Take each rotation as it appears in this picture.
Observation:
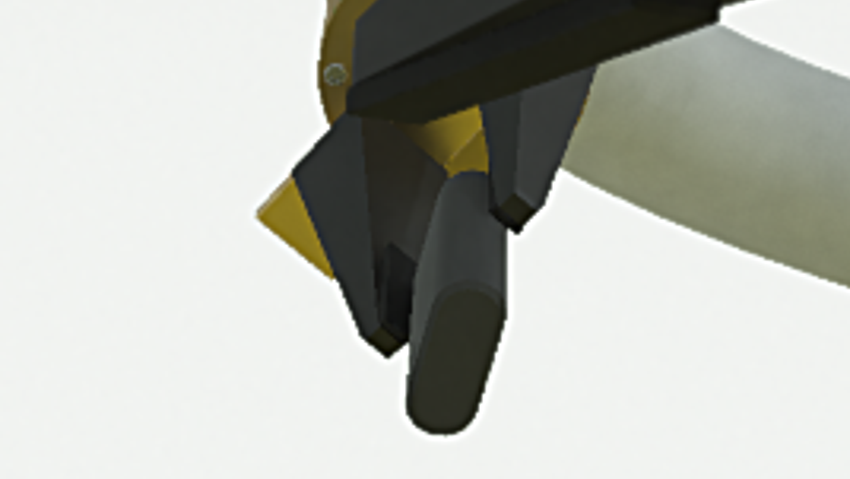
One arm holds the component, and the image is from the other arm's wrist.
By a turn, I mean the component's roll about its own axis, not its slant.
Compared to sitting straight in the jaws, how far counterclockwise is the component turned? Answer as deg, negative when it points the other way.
28
